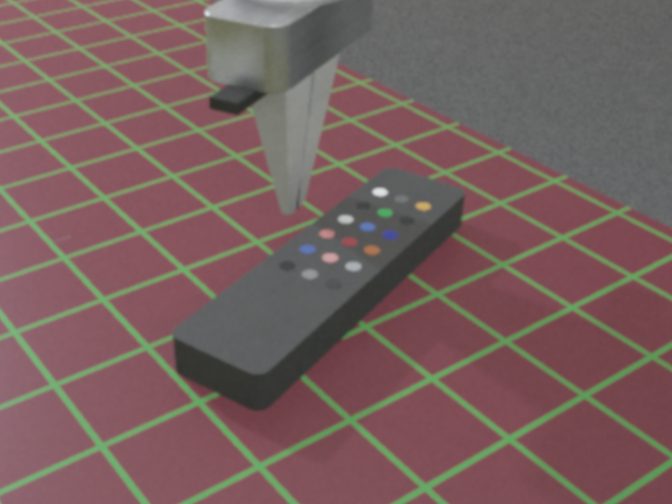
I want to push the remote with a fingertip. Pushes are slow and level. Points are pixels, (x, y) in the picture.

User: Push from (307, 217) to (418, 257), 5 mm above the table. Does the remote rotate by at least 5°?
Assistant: Yes.
